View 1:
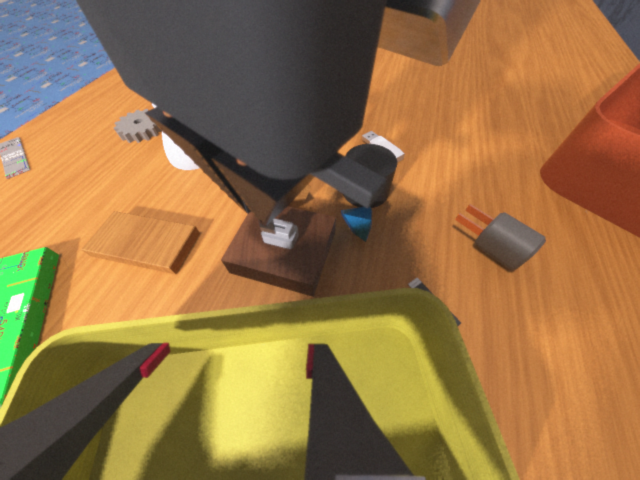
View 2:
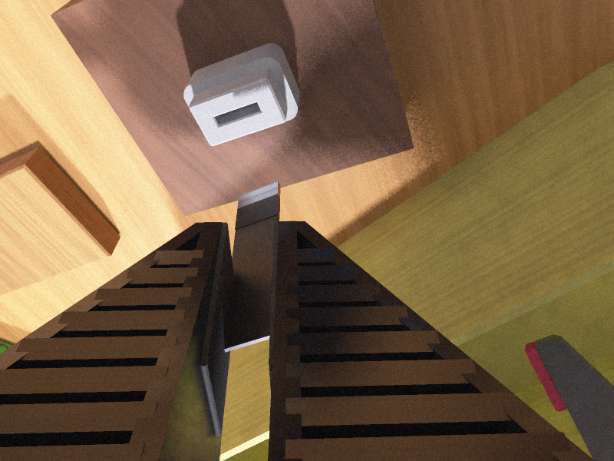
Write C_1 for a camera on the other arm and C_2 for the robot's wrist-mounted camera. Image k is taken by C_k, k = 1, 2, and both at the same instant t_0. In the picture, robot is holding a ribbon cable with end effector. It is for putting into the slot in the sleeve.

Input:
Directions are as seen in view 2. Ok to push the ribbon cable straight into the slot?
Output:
Not yet. Swing the ribbon cable's rear end 4° left, pivoting on its leading end. Turn it 2° clockwise, as seen from its rear end. Move the ribbon cable 7.5 mm left and 9.2 mm to the near side. Then slide it straight in.
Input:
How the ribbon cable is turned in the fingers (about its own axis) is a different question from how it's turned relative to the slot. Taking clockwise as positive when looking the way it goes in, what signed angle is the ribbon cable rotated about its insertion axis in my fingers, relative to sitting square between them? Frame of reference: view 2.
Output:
-24°
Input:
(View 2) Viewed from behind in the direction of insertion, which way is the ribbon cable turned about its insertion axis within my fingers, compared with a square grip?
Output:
Anticlockwise
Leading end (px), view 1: (268, 231)
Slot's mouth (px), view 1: (278, 225)
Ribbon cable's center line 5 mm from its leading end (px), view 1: (267, 226)
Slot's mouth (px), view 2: (237, 114)
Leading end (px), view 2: (259, 190)
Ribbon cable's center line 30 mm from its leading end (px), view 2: (250, 311)
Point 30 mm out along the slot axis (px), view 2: (207, 209)
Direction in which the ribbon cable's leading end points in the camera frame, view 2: [-0.03, -0.65, 0.76]
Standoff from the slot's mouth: 9.5 mm
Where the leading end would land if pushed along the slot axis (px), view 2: (264, 164)
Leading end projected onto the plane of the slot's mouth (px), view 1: (271, 241)
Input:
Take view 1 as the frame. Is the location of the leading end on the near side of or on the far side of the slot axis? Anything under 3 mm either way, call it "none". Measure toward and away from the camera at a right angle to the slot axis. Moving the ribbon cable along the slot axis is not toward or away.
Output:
Near side
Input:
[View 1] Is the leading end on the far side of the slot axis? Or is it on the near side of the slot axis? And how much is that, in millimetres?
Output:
Near side, 10.0 mm
